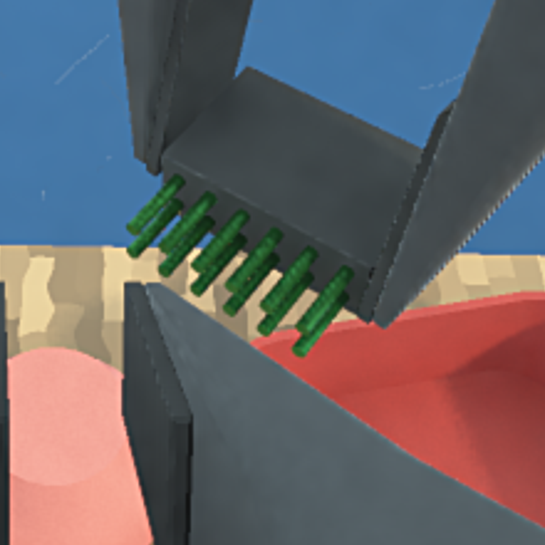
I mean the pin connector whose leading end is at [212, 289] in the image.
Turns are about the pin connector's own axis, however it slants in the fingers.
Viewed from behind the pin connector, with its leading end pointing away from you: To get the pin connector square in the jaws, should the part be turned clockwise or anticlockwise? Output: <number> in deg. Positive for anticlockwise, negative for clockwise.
4
